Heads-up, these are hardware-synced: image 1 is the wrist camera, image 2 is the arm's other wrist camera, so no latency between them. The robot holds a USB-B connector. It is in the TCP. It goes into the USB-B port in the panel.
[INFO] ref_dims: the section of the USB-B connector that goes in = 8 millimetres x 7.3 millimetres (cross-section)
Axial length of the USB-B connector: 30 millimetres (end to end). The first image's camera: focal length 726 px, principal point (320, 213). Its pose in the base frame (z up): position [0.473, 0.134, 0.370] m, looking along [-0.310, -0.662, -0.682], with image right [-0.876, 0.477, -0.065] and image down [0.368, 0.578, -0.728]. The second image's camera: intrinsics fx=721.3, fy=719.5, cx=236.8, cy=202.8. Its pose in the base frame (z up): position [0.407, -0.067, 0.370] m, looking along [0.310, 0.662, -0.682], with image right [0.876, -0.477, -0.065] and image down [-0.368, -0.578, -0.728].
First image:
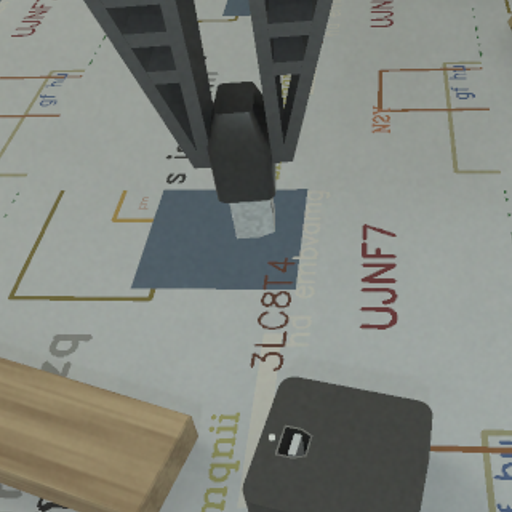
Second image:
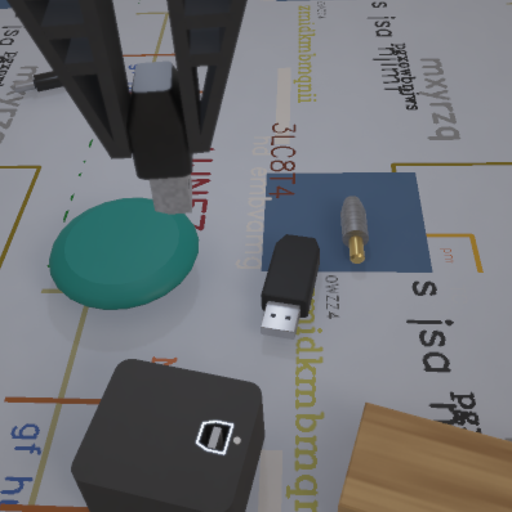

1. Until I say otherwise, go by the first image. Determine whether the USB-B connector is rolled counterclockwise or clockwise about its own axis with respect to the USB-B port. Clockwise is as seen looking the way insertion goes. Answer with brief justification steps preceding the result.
Across its tip, its midline runs from (238, 225) to (275, 222)
Matched to the USB-B port, that would run from (239, 221) to (274, 226)
So it's rolled about 17° counterclockwise
Answer: Counterclockwise

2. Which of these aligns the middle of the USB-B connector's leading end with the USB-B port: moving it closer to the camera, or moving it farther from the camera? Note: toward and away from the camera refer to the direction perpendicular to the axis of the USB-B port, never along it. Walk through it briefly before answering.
The first image: tip at (256, 224), USB-B port at (294, 442)
The second image: tip at (174, 201), USB-B port at (214, 436)
Let g be the gap along the axis, d the offset away from the first image's camera, and s the offset to the right in the first image
s ≈ 0.0 mm
In the first image it looks 41.5 mm out along the axis: 0.5 g + 0.87 d = 41.5
In the second image it looks 45.7 mm out along the axis: 0.49 g - 0.87 d = 45.7
Solving: g = 88.1 mm, d = -2.9 mm
Answer: Farther

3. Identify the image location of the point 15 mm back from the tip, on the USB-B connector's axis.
(246, 164)

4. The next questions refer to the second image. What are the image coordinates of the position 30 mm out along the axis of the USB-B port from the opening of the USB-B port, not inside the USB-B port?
(204, 375)

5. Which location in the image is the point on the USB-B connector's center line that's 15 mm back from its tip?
(164, 142)

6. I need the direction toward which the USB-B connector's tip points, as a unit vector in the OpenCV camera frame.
[0.06, 0.73, 0.68]

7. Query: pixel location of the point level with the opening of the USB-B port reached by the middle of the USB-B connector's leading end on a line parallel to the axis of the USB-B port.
(212, 427)

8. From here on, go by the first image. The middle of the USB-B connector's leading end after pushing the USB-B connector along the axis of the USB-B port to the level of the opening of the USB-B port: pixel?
(296, 451)
